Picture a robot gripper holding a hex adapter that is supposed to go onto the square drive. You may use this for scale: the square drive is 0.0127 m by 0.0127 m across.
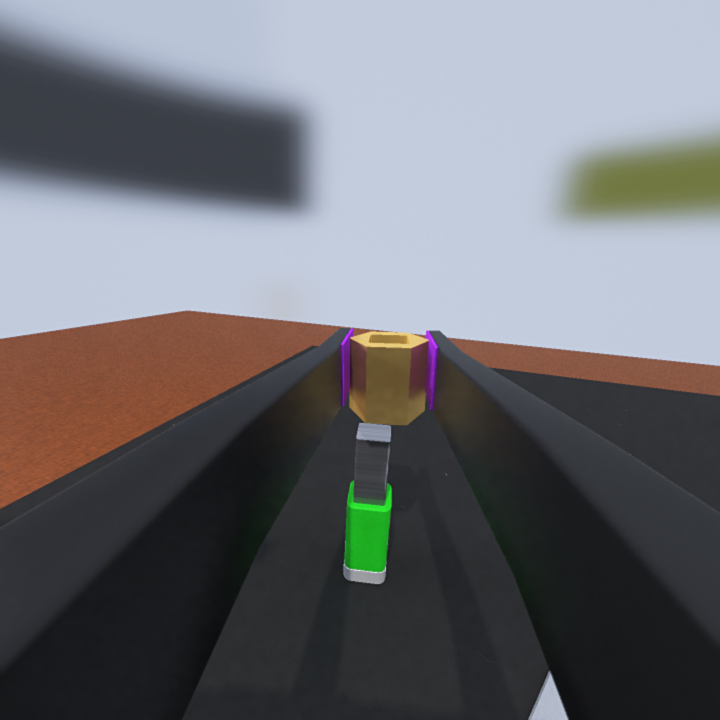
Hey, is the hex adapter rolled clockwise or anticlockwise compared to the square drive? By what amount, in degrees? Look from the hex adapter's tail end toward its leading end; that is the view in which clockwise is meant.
0.0°

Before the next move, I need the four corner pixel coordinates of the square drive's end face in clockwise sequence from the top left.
[359, 422], [390, 425], [390, 442], [355, 439]

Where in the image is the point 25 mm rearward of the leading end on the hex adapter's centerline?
[388, 341]

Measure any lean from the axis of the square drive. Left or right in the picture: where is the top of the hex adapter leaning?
Left

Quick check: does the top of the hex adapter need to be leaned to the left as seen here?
No.

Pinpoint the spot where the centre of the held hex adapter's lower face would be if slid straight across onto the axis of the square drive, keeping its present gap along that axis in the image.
[376, 404]

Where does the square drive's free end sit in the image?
[374, 431]

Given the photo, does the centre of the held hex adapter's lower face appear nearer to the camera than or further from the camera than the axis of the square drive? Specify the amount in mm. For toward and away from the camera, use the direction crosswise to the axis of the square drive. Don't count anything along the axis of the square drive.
Nearer, 3.8 mm

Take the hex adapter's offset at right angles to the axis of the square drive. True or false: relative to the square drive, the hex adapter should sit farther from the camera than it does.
True

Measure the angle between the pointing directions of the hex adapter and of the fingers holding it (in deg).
90.0°

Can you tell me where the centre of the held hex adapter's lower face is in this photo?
[386, 409]

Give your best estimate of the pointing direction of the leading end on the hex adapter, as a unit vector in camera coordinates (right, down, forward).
[-0.01, 0.96, 0.28]

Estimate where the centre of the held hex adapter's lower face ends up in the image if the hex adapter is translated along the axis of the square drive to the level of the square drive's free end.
[384, 438]
